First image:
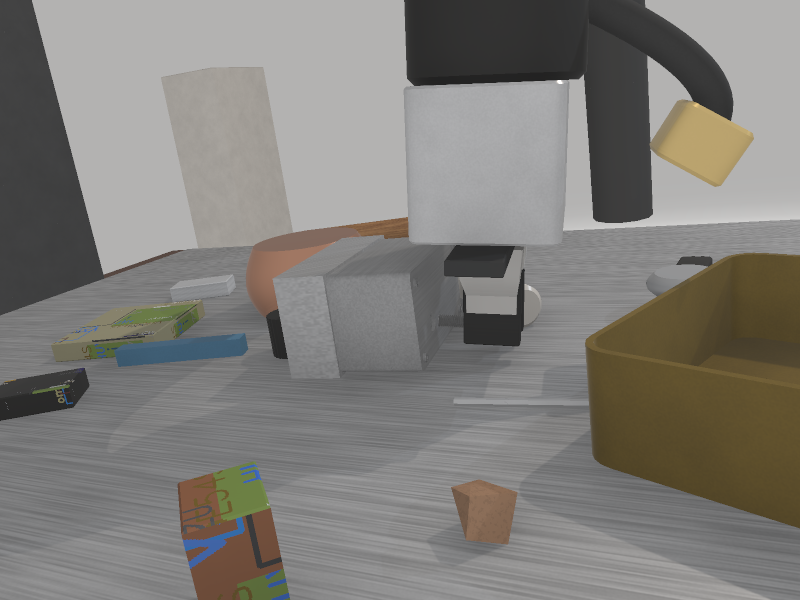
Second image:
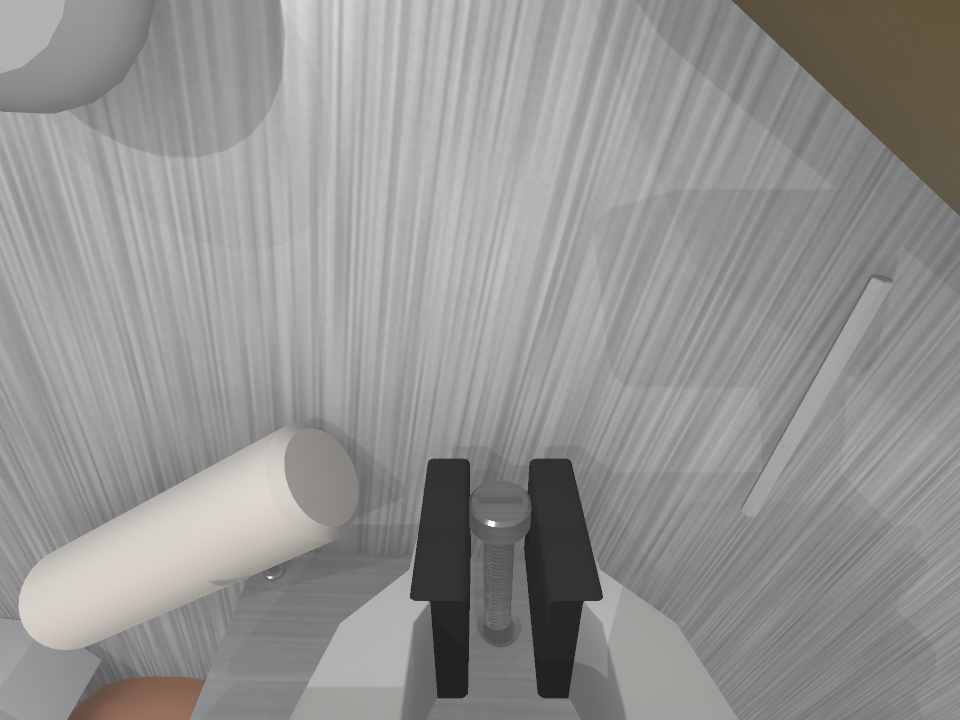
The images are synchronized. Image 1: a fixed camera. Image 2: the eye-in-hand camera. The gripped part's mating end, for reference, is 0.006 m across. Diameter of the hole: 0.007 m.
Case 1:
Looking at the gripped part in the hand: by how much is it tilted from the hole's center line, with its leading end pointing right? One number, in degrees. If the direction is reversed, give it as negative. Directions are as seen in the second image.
+4.4

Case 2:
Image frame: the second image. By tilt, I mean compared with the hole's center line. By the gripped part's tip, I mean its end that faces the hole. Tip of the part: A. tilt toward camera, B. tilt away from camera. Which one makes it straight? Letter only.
B

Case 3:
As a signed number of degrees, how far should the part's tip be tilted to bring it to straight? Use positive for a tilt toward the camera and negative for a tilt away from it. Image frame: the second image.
-5.0°

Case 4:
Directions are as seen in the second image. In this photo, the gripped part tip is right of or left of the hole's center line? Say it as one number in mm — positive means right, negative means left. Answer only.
-0.7

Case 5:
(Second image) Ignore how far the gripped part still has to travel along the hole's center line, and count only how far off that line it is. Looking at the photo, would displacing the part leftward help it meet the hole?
No
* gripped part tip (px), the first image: [438, 320]
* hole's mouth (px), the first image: [432, 321]
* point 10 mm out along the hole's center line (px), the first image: [453, 320]
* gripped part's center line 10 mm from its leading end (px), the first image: [459, 321]
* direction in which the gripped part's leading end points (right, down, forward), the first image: [-0.97, -0.04, 0.24]
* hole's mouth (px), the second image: [499, 624]
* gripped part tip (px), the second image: [497, 617]
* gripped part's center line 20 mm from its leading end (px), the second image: [498, 552]
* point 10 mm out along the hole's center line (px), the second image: [503, 599]
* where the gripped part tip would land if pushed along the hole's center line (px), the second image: [496, 624]
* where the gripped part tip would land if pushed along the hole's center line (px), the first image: [433, 320]

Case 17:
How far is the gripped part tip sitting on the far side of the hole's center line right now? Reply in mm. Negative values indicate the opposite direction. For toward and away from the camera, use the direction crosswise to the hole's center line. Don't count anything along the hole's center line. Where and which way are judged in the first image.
+0.6
